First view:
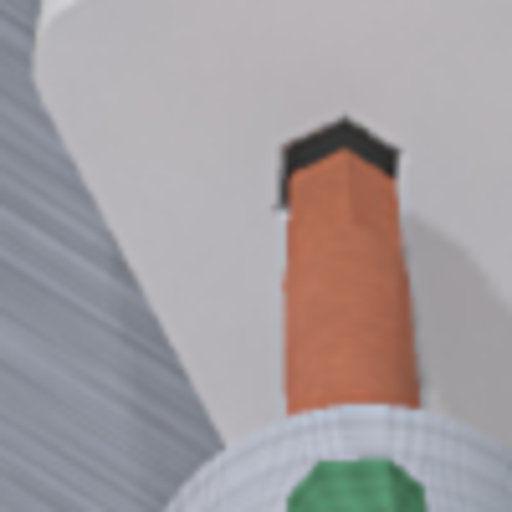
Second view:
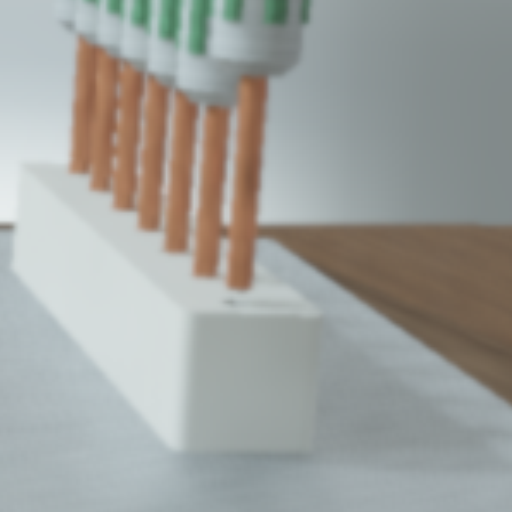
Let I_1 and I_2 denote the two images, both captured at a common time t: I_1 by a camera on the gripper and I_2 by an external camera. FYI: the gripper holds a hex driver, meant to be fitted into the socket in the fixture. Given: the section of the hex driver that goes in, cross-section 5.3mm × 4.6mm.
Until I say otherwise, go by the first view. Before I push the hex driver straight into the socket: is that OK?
Yes. It's lined up and straight, so push it straight in.
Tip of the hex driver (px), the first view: [341, 204]
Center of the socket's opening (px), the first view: [340, 184]
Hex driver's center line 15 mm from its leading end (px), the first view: [348, 328]
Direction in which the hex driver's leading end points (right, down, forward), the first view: [-0.02, -0.33, 0.94]
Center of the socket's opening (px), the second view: [237, 302]
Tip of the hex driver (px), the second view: [238, 289]
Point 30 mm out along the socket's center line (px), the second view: [250, 144]
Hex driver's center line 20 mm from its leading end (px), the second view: [246, 183]
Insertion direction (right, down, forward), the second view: [-0.08, 0.98, 0.17]
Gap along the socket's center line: 2.6 mm
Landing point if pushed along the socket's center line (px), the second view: [237, 302]
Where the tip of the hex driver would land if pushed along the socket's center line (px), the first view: [341, 183]
